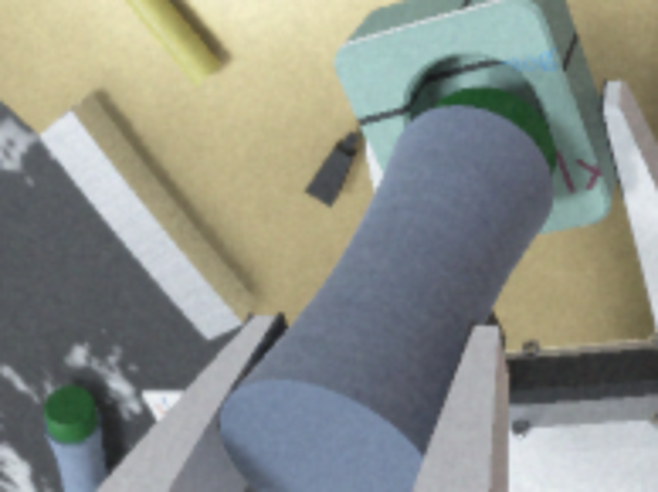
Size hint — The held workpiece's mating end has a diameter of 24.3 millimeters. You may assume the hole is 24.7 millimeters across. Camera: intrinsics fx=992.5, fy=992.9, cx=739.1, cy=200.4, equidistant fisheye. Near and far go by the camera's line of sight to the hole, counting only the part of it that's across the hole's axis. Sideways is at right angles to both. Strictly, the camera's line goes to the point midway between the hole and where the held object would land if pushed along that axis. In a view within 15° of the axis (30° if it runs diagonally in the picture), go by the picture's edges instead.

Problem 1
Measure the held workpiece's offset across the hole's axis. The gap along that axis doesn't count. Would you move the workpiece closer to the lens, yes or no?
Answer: Yes

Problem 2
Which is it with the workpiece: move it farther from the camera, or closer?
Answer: Move it closer to the camera, 2.4 mm.

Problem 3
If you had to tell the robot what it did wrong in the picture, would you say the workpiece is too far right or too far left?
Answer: I'd say it's too far right.

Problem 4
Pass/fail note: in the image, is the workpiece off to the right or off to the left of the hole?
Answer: Off to the right

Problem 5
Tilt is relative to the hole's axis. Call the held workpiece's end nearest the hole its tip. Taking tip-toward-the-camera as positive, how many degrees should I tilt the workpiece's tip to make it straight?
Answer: -2 degrees

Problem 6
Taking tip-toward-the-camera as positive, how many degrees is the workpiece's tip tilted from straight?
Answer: 2 degrees

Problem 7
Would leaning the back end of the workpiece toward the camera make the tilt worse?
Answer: No

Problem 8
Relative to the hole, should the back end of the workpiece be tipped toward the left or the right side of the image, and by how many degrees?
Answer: Toward the right side, 3 degrees
